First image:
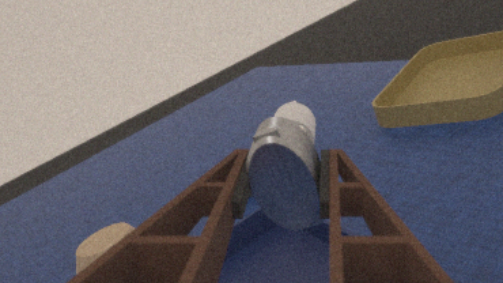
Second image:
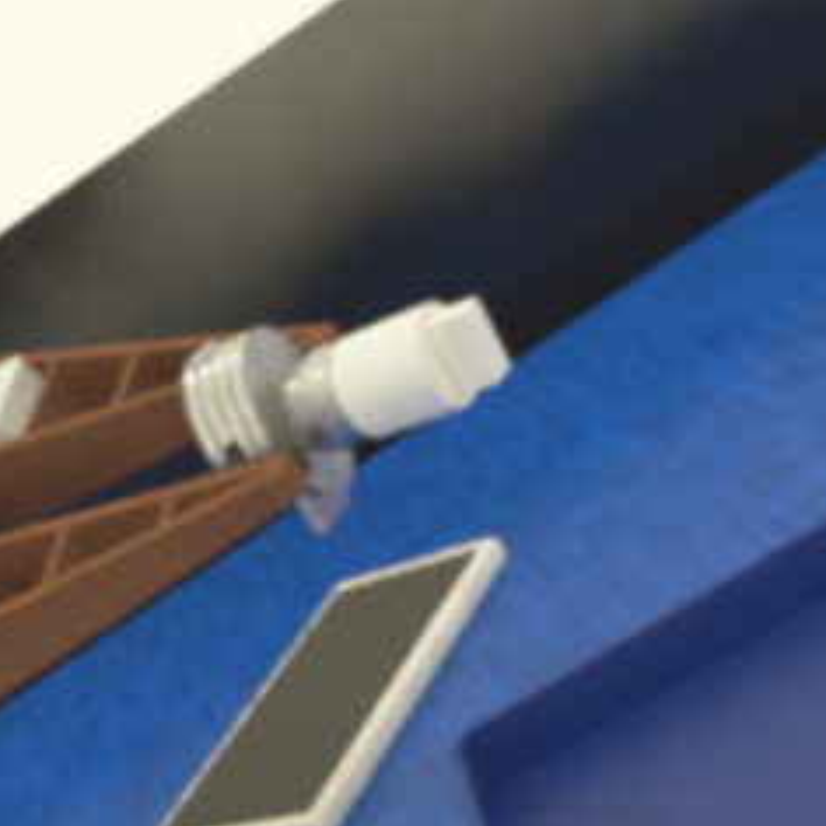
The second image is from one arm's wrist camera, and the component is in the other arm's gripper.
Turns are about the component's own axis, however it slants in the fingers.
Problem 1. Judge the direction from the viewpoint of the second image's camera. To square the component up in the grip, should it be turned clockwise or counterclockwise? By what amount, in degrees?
counterclockwise, 18.9°

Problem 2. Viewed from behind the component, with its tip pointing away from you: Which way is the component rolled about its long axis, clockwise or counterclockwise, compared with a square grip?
counterclockwise
